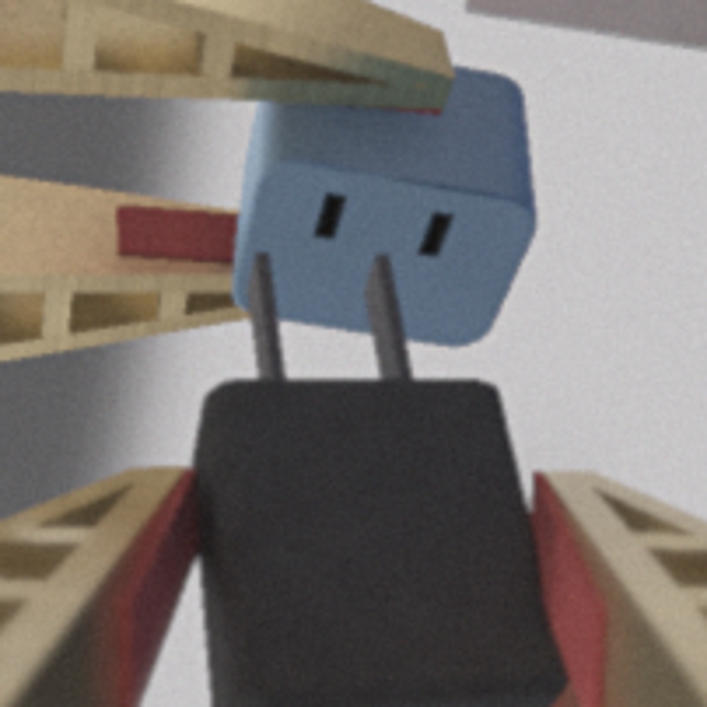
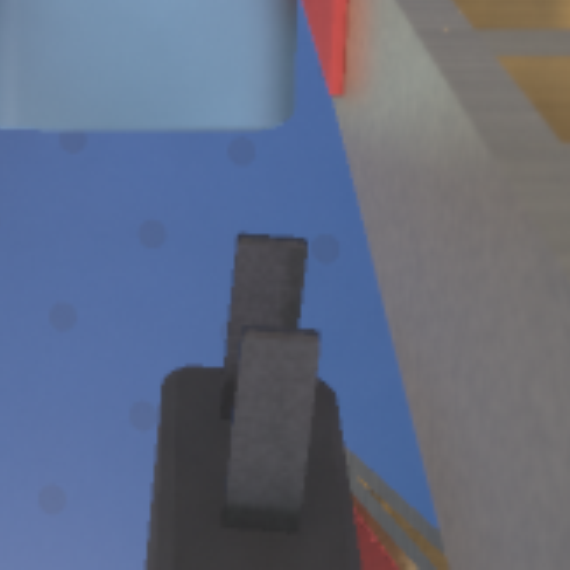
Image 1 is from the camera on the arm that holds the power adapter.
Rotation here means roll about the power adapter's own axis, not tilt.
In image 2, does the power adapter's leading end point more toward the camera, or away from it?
toward
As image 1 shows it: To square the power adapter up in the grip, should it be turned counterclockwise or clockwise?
counterclockwise
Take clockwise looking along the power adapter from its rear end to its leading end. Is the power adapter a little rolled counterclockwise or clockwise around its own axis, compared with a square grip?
clockwise
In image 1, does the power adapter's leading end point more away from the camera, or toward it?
away
